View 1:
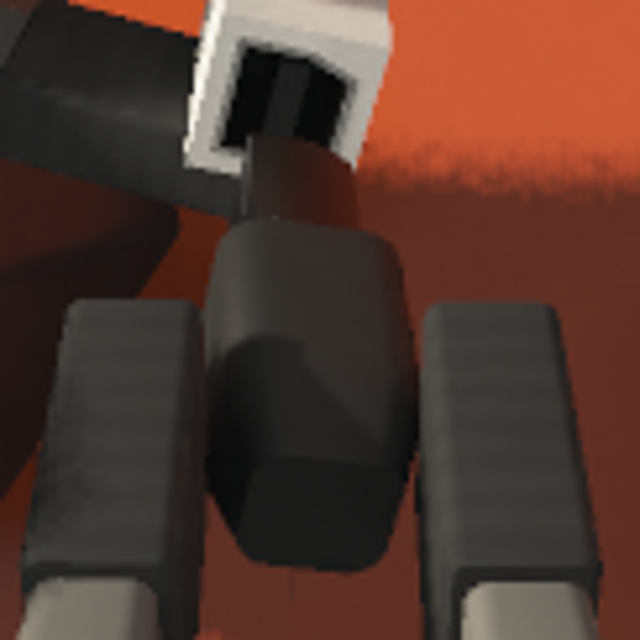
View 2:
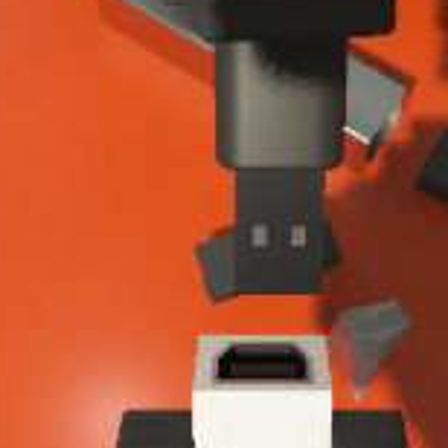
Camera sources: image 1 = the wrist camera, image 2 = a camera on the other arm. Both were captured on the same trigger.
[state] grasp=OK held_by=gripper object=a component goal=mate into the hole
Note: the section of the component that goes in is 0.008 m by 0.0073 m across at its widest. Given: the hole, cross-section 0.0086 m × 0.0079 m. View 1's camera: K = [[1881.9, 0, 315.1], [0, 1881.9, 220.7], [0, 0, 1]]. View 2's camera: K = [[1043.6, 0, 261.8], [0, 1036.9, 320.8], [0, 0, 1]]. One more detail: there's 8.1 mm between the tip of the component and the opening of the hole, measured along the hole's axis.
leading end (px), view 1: (290, 186)
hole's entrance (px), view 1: (285, 107)
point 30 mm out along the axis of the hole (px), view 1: (276, 367)
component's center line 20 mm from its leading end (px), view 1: (307, 373)
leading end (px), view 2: (276, 283)
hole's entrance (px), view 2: (262, 362)
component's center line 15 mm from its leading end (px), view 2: (278, 125)
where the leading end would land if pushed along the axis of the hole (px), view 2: (276, 358)
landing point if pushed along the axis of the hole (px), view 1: (292, 126)
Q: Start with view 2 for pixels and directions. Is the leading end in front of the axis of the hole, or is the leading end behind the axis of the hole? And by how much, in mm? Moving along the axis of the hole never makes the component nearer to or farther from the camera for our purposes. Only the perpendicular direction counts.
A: 0.8 mm behind
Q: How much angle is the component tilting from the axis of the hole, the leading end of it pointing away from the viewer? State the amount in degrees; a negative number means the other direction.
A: -4
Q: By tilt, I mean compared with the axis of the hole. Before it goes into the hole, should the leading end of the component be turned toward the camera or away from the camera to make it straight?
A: away
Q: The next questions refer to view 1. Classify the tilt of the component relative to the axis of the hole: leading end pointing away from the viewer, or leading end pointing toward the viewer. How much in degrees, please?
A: 1° toward
